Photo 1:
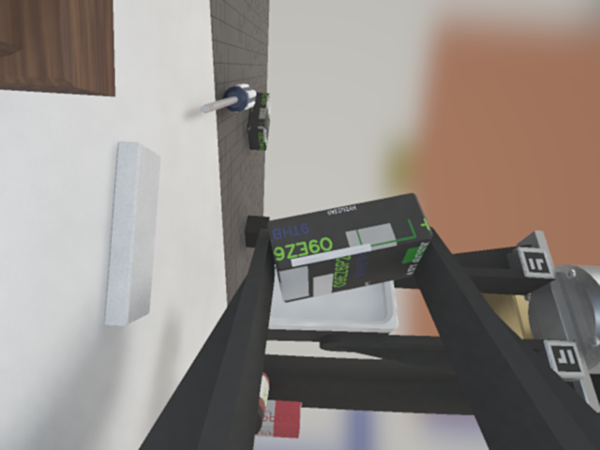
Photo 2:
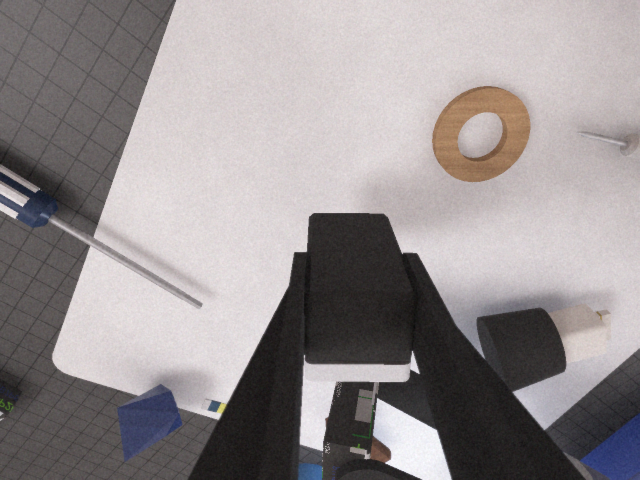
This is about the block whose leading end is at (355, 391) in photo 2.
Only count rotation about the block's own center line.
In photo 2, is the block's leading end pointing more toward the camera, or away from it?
toward

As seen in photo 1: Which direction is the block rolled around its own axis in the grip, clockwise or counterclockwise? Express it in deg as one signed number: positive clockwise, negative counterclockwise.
-12

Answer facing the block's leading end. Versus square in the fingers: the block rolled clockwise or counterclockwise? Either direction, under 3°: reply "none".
clockwise
